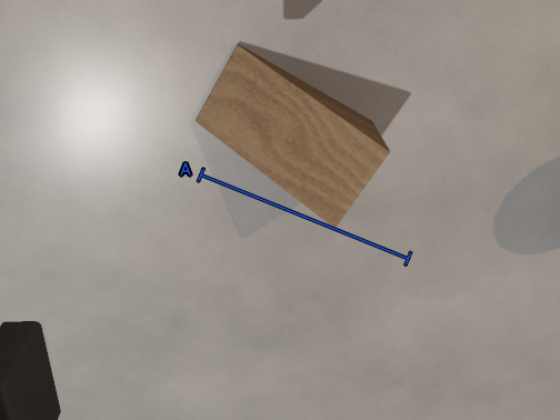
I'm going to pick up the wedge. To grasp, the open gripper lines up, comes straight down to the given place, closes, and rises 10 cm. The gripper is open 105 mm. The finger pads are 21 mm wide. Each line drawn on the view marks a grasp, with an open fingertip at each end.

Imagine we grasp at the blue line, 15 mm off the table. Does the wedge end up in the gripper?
No.
